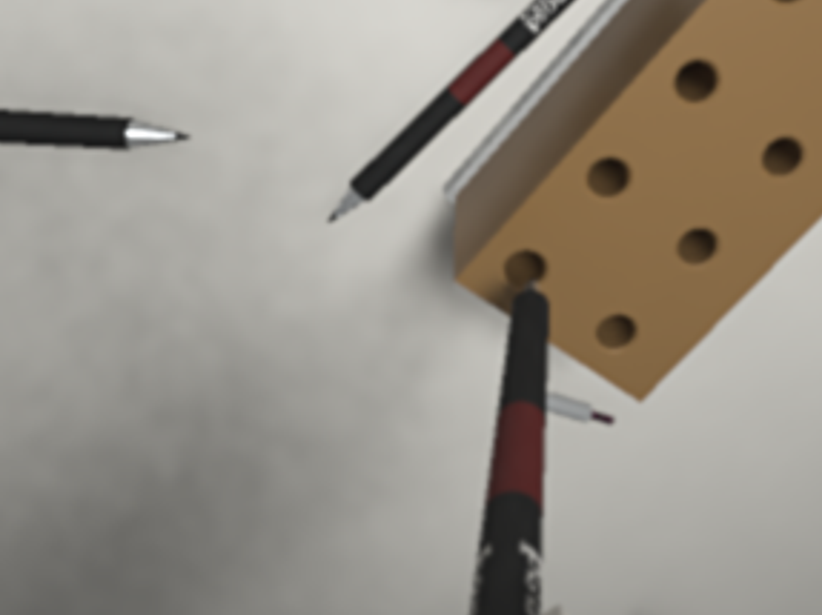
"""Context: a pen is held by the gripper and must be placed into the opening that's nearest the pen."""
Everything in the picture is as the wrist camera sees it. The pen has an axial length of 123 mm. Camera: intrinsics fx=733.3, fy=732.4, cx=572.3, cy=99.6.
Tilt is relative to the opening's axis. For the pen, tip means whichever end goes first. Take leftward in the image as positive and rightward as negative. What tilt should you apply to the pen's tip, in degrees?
7°
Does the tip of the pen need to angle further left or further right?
Further left
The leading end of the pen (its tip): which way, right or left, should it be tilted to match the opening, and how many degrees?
Left, 7°
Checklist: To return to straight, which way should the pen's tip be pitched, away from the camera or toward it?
The tip should be pitched 7° toward the camera.
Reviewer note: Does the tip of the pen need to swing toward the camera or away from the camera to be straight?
The tip needs to swing 7° toward the camera.
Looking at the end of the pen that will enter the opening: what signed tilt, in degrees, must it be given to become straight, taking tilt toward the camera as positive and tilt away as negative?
7°
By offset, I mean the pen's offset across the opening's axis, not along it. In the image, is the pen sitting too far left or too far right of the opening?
Right
